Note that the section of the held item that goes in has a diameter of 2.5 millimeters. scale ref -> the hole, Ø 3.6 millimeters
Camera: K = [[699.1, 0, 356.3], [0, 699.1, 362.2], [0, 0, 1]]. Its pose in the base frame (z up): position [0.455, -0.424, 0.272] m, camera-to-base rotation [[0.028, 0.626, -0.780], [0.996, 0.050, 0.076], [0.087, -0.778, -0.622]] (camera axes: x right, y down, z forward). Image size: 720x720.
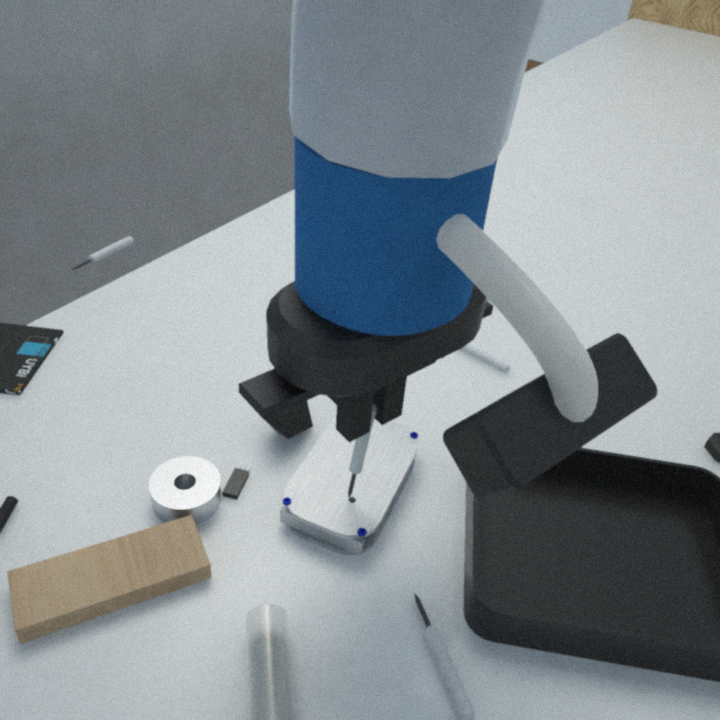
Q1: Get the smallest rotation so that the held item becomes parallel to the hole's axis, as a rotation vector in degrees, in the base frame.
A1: [5, 3, 0]

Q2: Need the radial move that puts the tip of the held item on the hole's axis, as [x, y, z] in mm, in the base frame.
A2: [-0.6, 2.0, 0.0]

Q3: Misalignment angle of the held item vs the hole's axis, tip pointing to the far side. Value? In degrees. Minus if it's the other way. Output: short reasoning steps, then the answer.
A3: Tip at [348, 497]
30 mm back along its center line: [358, 455]
If it were straight, that would be at [353, 457]
The difference has a component of 2.7 px to the far side
At about 1.48 px/mm, that's 2.7 / 1.48 = 1.8 mm
Its back end leans asin(1.8 / 30) = 3° that way, so its tip points to the near side
=> -3

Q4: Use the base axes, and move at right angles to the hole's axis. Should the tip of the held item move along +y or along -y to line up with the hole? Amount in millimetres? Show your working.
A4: Move right ≈ 1.9 mm, along [0.12, 0.99, 0.00]
Move to the far side ≈ 0.9 mm, along [-0.99, 0.12, 0.00]
y: 1.9 × 0.99 + 0.9 × 0.12 = 2.0 mm
=> 2.0 mm +y

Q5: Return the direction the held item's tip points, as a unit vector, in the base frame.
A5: [0.05, -0.08, -1.00]

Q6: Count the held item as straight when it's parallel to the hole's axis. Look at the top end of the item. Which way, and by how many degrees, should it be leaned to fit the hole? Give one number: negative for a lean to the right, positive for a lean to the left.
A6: +4°

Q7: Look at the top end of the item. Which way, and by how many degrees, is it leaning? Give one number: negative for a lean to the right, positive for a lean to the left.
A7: -4°

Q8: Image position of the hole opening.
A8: [352, 499]

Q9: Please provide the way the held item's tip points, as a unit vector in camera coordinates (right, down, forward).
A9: [-0.17, 0.80, 0.57]

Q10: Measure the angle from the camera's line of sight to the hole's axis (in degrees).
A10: 41

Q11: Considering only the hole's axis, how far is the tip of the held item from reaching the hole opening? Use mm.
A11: 2.1 mm

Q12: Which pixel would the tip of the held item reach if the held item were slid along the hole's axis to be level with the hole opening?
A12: [348, 500]
